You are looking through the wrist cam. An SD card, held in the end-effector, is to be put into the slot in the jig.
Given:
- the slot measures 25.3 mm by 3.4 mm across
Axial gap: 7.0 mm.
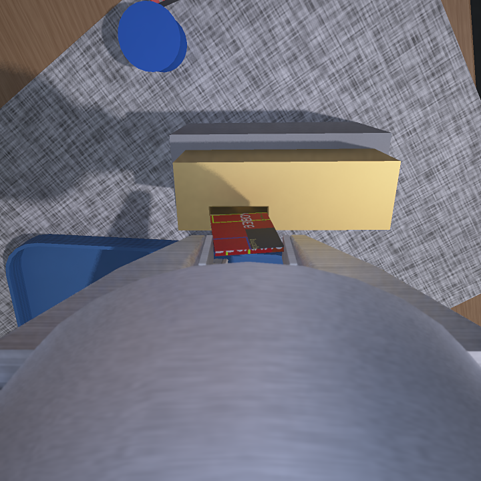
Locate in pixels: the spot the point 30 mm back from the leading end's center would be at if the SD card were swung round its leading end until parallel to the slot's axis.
(236, 244)
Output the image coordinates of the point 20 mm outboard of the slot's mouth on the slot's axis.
(237, 227)
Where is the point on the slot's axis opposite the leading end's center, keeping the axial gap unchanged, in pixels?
(238, 216)
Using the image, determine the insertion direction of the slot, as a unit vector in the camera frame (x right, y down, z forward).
[0.02, -0.39, 0.92]
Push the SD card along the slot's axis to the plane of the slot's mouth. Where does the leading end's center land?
(238, 210)
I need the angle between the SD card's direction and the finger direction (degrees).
9.1°
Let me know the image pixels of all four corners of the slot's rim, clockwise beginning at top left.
(209, 207), (267, 207), (267, 214), (210, 214)
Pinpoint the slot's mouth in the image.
(238, 210)
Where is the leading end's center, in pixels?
(238, 216)
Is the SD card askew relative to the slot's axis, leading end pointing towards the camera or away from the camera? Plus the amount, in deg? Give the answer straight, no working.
Towards, 3.0°
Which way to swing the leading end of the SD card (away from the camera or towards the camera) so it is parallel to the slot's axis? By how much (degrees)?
Away, 3.0°
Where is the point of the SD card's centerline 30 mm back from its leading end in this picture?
(249, 248)
